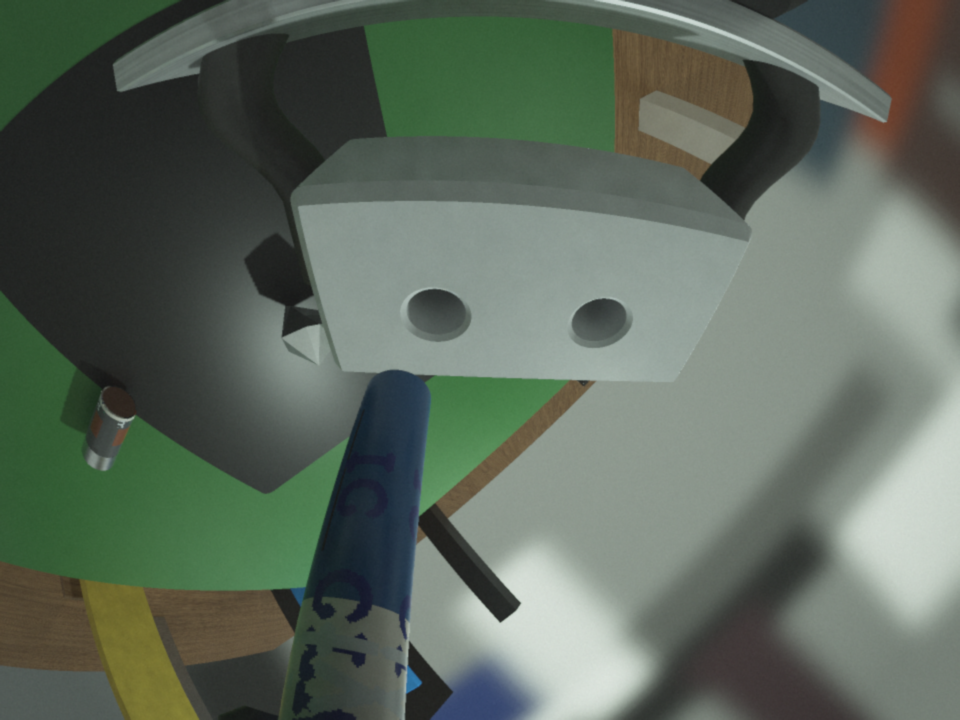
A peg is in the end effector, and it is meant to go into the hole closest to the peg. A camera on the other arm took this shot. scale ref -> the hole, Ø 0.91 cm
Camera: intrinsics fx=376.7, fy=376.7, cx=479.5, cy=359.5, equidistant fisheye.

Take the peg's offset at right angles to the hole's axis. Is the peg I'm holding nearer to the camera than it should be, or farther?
It's farther than it should be.
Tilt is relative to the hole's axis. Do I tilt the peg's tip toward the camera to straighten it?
Yes.
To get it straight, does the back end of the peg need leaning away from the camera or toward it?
Away from the camera
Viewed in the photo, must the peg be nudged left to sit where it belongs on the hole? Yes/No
No
